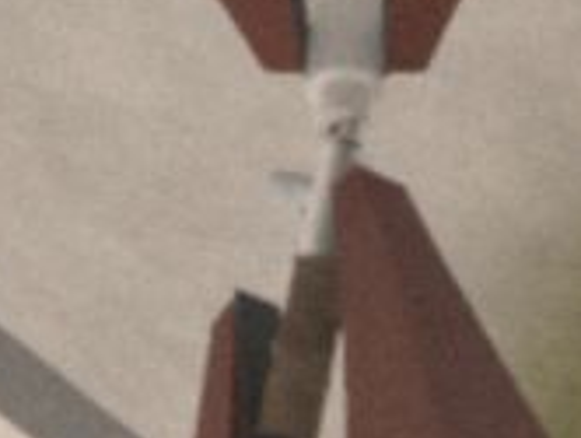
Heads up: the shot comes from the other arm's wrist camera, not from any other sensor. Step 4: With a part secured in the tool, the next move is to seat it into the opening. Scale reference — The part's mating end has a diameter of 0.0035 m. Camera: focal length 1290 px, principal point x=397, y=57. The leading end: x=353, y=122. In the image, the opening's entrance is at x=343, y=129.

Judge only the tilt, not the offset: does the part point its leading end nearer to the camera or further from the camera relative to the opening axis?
Nearer

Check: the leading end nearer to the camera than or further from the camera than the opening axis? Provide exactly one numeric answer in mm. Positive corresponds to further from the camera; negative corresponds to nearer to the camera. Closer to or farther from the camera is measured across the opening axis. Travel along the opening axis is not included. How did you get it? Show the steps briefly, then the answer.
Leading end at x=353, y=122, opening at x=343, y=129
Gap along the axis ≈ 0.7 mm
Pushed straight in, it lands at x=354, y=118
Its miss has a component of 11.0 px nearer to the camera
Scale that way ≈ 4.48 px/mm
Offset = 11.0 / 4.48 = 2.5 mm
Final answer: -2.5

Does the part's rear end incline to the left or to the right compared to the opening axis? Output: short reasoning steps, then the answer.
Leading end at x=353, y=122
30 mm back along its center line: x=307, y=344
If it were straight, that would be at x=348, y=324
The difference has a component of 41.6 px to the left
At about 8.22 px/mm, that's 41.6 / 8.22 = 5.1 mm
Its rear end leans asin(5.1 / 30) = 10° that way, so its leading end points to the right
Final answer: Left
